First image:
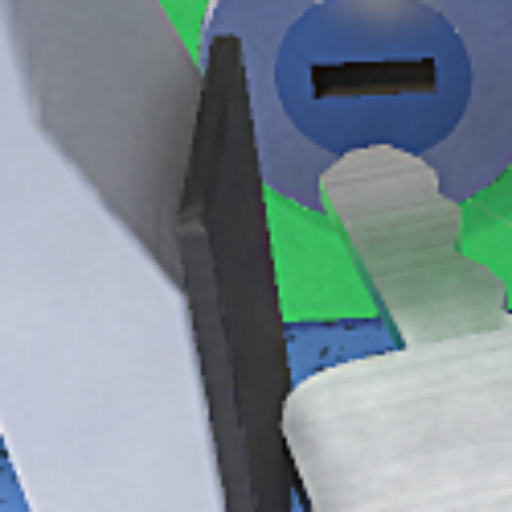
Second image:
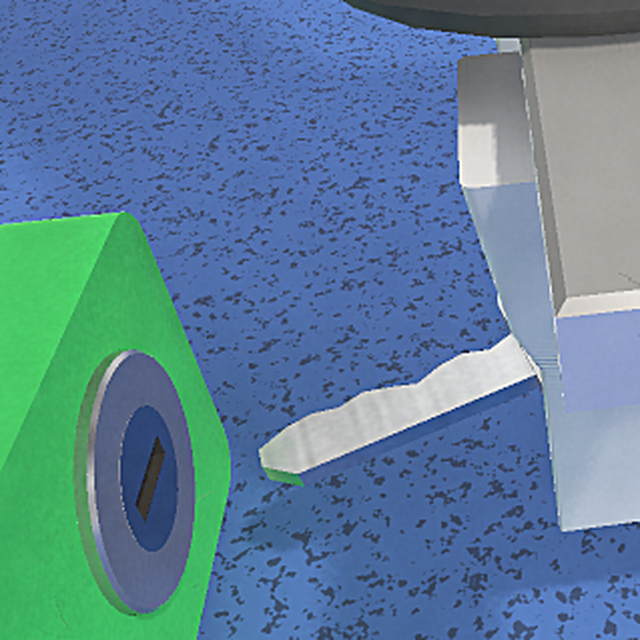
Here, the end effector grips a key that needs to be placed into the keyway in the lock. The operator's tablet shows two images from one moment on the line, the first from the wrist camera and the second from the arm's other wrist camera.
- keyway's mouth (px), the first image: (373, 78)
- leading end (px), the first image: (369, 160)
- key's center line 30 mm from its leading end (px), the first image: (495, 376)
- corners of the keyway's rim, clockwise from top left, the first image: (309, 64), (434, 57), (437, 91), (314, 98)
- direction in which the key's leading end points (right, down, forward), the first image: [-0.32, -0.48, 0.81]
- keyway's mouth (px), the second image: (150, 477)
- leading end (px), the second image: (264, 464)
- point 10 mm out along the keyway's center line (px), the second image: (256, 464)
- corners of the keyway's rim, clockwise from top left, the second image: (156, 434), (164, 453), (144, 523), (134, 504)
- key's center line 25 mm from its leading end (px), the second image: (501, 366)
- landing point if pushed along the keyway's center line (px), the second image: (151, 479)
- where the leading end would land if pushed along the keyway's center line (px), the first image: (374, 80)

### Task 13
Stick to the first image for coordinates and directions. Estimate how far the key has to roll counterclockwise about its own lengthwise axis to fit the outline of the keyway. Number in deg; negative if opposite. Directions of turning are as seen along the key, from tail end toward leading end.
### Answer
0

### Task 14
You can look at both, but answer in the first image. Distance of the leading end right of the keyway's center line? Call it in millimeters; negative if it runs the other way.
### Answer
0

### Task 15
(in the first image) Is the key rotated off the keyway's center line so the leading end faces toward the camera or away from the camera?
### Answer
away

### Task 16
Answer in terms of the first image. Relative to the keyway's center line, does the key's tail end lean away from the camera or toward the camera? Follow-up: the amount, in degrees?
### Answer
toward, 9 degrees

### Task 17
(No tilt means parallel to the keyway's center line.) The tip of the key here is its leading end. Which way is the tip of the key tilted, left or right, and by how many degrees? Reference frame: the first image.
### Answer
Left, 15 degrees
